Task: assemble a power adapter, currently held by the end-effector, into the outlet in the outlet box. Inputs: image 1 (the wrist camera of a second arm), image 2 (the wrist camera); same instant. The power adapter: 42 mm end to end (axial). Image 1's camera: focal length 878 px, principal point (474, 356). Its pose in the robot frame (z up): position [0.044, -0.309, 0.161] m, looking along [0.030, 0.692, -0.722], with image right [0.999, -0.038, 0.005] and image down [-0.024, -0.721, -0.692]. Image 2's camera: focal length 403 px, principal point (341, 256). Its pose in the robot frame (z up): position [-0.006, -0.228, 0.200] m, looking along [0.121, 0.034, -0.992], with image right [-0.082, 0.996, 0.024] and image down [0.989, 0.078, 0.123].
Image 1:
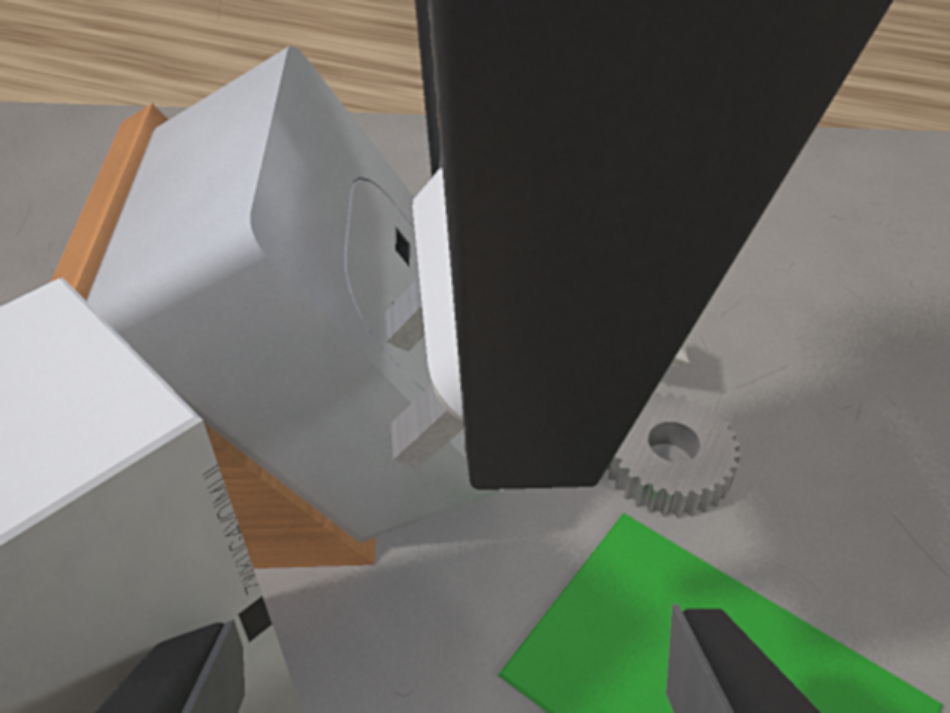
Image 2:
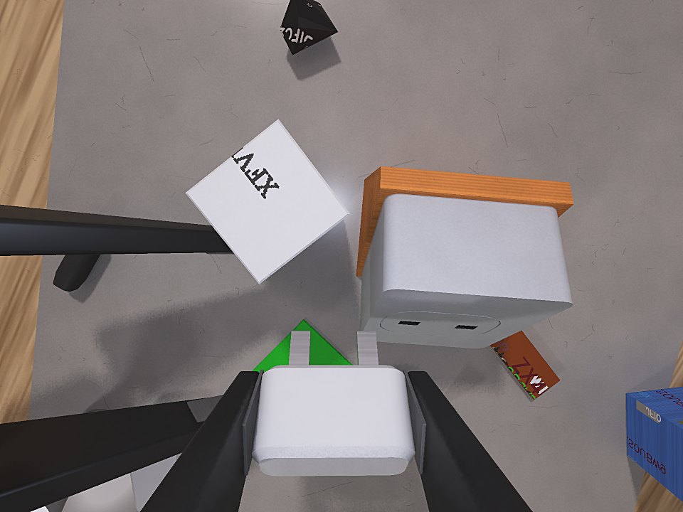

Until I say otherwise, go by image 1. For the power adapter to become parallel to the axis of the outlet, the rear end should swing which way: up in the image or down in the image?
down
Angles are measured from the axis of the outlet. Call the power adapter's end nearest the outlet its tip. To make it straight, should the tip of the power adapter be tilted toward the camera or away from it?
The tip should be tilted 11° toward the camera.
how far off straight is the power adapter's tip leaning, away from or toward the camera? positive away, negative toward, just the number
+11°
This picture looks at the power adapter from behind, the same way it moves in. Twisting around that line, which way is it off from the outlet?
Counterclockwise.
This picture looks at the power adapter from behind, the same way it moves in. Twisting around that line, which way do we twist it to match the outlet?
Clockwise.
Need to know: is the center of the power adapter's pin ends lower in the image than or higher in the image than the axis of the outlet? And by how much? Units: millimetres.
15.0 mm lower
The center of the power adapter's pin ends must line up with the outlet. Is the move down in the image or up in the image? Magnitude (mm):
15.0 mm up
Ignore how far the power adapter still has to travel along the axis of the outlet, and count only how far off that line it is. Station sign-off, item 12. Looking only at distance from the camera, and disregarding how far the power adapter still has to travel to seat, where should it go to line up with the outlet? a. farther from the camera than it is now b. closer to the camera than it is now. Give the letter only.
a
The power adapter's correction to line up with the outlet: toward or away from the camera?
Away
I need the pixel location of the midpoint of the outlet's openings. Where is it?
(401, 284)
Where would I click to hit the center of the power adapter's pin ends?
(398, 387)
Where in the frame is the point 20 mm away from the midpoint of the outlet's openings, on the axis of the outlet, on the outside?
(494, 240)
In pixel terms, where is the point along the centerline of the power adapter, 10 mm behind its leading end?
(440, 346)
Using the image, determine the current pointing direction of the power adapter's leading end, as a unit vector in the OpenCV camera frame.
[-0.63, 0.59, 0.51]
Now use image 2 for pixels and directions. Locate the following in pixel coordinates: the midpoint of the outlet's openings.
(437, 325)
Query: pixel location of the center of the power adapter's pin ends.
(333, 333)
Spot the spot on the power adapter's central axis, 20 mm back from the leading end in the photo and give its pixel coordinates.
(333, 388)
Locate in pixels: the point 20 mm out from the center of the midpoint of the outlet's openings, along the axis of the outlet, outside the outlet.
(439, 379)
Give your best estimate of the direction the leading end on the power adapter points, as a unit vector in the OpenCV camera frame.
[-0.01, -0.72, 0.70]
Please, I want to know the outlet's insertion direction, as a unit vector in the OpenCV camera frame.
[0.06, -0.92, 0.39]
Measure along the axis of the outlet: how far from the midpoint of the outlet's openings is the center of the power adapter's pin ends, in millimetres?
8.7 mm
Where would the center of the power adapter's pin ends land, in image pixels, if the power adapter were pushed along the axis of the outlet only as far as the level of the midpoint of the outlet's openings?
(335, 308)
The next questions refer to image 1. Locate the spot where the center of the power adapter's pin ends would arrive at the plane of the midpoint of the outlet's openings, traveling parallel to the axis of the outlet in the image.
(348, 408)
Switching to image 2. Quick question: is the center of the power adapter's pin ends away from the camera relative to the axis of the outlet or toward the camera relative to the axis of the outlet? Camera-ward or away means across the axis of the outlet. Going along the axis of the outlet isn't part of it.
toward
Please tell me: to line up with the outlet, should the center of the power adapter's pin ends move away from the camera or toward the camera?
away
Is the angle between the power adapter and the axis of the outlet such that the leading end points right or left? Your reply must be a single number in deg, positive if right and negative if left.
-6
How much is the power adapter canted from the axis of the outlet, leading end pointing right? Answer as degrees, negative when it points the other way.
-6
